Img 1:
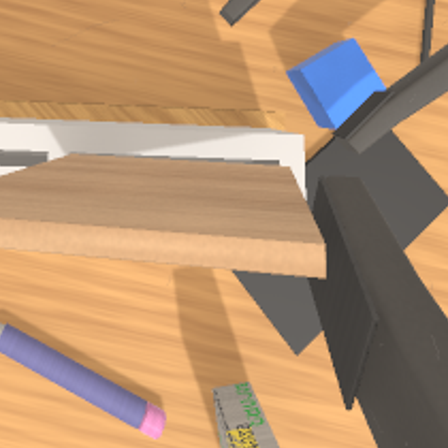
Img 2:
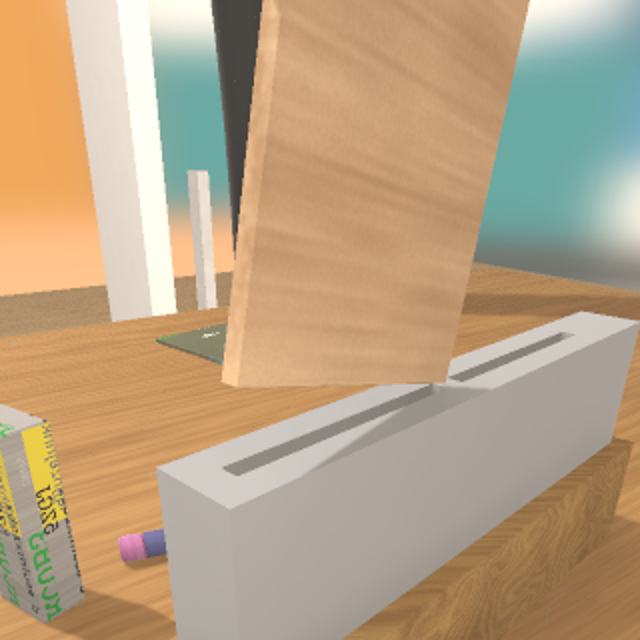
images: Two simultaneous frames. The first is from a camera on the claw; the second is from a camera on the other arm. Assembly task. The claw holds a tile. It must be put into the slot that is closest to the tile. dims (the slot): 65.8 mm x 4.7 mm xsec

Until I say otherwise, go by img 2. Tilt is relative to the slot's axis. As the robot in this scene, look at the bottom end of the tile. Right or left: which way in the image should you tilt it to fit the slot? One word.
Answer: right
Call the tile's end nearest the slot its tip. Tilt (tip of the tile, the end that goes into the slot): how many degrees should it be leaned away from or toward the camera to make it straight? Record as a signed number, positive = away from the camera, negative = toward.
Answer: 10.3°
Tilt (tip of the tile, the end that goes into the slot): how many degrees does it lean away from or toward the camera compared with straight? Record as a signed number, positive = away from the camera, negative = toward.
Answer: -10.3°
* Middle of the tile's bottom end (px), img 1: (177, 167)
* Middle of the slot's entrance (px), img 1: (174, 164)
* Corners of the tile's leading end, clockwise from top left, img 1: (72, 153), (289, 166), (290, 181), (71, 168)
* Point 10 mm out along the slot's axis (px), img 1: (177, 168)
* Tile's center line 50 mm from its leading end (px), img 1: (147, 193)
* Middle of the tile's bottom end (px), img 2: (353, 383)
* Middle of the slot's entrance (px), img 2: (351, 422)
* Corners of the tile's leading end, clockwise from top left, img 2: (221, 382), (431, 379), (445, 383), (237, 388)
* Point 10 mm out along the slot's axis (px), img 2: (352, 376)
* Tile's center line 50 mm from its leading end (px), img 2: (400, 110)
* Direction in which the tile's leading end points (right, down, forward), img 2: [-0.16, 0.94, 0.31]
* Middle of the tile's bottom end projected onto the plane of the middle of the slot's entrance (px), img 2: (351, 422)
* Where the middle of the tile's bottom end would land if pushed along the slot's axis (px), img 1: (174, 164)
